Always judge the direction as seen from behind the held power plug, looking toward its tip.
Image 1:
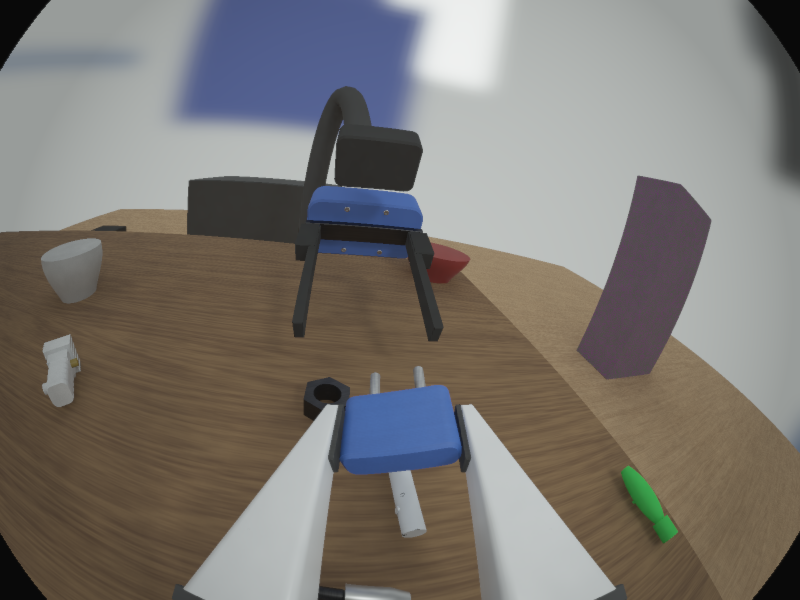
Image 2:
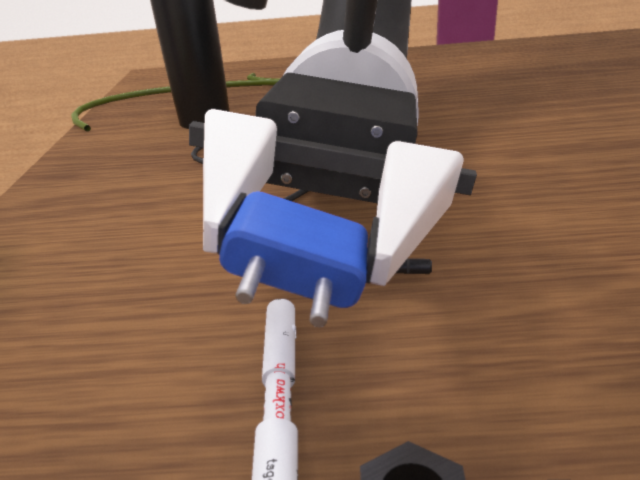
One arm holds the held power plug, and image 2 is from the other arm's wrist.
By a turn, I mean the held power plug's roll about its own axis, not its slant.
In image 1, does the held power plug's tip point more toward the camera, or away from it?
Away

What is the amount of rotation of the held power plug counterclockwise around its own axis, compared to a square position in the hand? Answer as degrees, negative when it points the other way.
+9.6

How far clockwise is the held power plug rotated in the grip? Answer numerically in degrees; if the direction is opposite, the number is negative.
-9.6

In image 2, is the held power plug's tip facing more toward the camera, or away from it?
Toward
